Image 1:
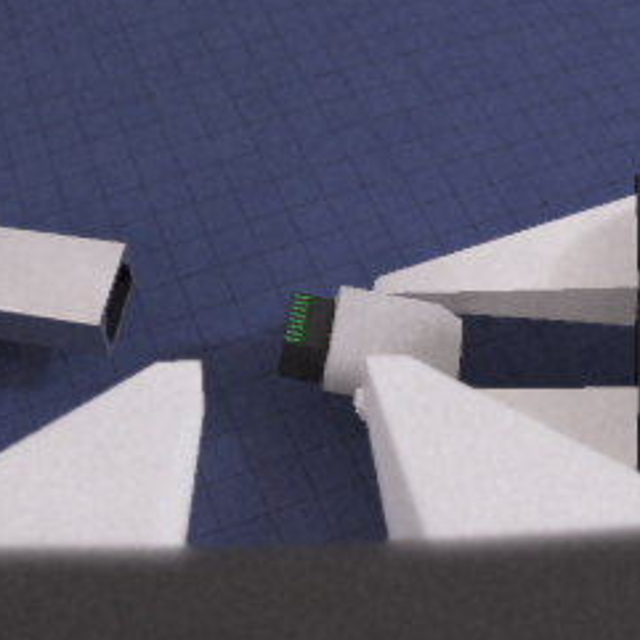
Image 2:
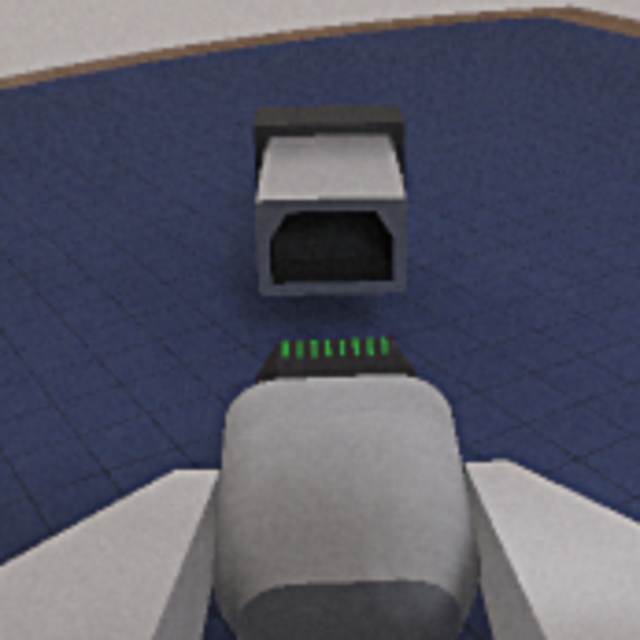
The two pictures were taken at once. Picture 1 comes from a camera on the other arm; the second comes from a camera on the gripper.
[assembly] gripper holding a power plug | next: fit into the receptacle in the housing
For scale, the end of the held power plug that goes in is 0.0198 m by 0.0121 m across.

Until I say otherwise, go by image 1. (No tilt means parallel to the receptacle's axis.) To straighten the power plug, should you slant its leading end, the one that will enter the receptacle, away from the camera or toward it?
away

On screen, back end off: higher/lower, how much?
Lower, 2°

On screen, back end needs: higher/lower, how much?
Higher, 2°

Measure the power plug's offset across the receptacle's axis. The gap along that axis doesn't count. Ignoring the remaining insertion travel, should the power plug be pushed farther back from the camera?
No.
